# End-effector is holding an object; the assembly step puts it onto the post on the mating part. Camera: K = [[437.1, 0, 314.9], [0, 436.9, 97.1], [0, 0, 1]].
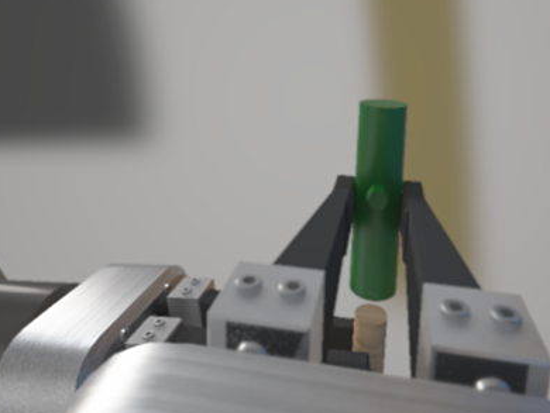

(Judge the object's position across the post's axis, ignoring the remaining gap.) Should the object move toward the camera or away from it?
away
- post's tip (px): (371, 314)
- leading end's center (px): (372, 287)
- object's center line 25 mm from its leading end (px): (376, 226)
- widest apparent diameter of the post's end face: 33 px
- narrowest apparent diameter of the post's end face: 21 px
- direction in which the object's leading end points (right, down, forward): [-0.03, 0.99, 0.17]
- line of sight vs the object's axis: 58°
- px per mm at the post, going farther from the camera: 1.6
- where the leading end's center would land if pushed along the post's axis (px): (370, 328)
